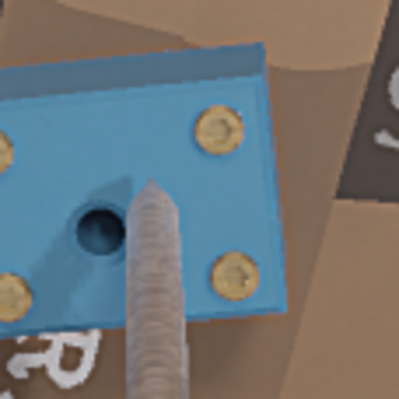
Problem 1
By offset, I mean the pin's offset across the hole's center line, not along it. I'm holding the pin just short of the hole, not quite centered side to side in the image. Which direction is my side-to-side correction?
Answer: Leftward.
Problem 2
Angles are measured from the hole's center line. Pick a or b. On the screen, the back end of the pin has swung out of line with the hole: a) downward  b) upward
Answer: a
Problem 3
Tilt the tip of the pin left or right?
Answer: Right
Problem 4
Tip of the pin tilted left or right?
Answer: Left
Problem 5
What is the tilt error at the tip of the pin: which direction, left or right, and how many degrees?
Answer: Left, 5°
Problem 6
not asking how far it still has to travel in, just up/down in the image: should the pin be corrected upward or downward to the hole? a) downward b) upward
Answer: a
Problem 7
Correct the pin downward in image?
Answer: Yes
